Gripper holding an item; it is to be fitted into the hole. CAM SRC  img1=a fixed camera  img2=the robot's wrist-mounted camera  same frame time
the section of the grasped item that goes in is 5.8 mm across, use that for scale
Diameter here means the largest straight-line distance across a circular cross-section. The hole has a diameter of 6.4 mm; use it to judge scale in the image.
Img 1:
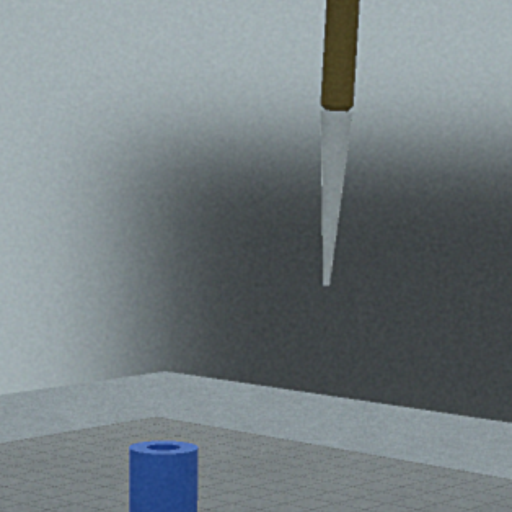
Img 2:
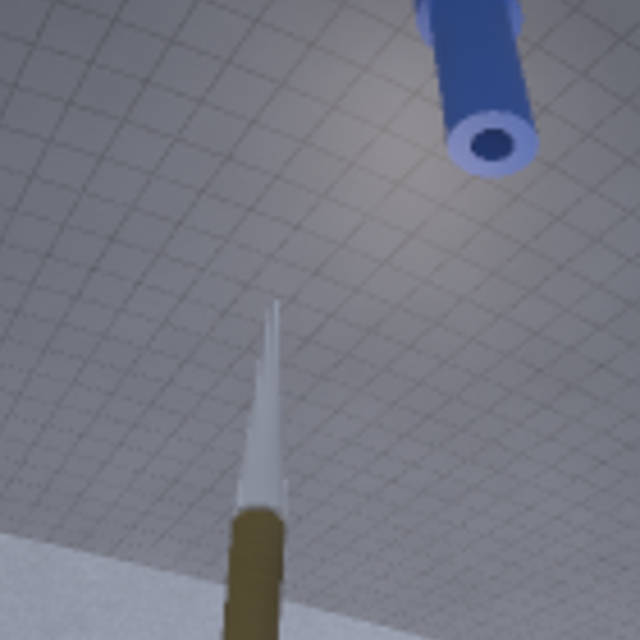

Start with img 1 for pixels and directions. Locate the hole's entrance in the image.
[163, 447]
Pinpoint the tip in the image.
[326, 285]
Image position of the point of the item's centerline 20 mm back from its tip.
[332, 174]
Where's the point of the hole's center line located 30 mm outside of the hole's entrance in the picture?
[164, 287]
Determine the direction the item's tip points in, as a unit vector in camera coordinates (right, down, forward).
[-0.05, 0.99, 0.16]
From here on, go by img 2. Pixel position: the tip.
[274, 302]
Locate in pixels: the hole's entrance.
[492, 145]
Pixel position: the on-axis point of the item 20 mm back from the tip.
[265, 433]
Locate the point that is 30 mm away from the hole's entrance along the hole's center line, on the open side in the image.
[517, 300]
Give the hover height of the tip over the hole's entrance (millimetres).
31.3 mm
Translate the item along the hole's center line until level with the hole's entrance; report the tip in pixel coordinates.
[276, 140]
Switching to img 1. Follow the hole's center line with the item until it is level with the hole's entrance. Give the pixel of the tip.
[323, 454]
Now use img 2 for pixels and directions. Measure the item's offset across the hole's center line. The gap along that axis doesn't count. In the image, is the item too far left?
Yes
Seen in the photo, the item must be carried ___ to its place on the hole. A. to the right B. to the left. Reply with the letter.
A
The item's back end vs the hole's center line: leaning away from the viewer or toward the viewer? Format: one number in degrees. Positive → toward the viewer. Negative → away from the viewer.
1
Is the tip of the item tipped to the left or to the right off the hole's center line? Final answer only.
Right
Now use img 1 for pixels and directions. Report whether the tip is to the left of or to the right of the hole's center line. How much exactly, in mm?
Right, 29.8 mm
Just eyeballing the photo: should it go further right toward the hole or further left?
It should go further left.
